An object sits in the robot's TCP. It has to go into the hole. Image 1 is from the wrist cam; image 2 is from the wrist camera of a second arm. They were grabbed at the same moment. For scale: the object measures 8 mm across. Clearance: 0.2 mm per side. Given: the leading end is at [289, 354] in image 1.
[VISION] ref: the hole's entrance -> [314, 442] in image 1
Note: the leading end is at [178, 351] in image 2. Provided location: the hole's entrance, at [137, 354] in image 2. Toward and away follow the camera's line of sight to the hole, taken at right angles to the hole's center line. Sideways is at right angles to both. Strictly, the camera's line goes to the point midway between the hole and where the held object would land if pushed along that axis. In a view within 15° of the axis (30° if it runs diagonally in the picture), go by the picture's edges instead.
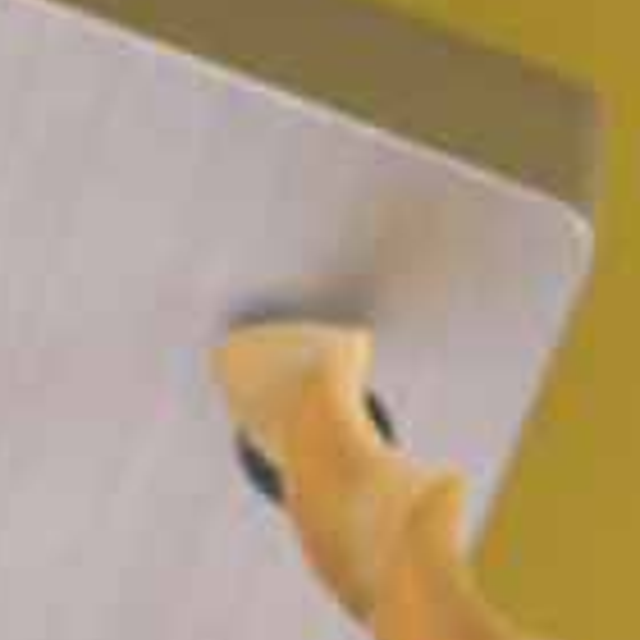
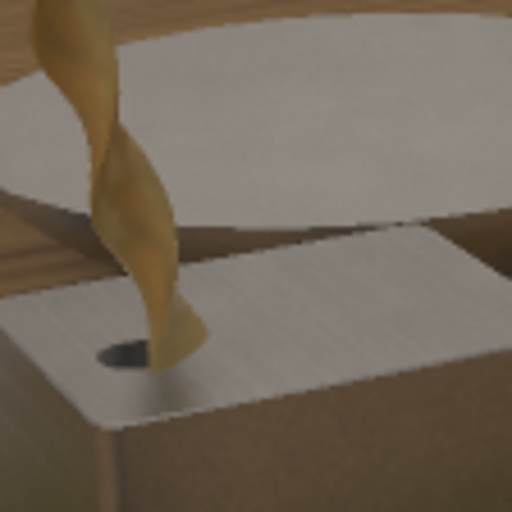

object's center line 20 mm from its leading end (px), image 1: [371, 494]
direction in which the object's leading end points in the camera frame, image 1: [-0.38, -0.38, 0.84]
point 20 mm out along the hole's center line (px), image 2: [124, 164]
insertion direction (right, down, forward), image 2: [0.06, 0.99, 0.09]
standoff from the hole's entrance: 1.4 mm
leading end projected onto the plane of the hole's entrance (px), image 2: [179, 364]
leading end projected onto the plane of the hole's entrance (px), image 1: [292, 345]
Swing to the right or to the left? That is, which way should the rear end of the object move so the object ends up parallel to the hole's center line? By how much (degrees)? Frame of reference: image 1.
17 deg left
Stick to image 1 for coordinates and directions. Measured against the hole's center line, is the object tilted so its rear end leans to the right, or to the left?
right
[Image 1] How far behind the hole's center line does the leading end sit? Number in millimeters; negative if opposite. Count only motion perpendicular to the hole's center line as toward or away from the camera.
-4.9
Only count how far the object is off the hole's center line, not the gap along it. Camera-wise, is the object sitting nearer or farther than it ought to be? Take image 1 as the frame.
nearer
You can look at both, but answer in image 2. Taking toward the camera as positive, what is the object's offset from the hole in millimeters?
3.6 mm
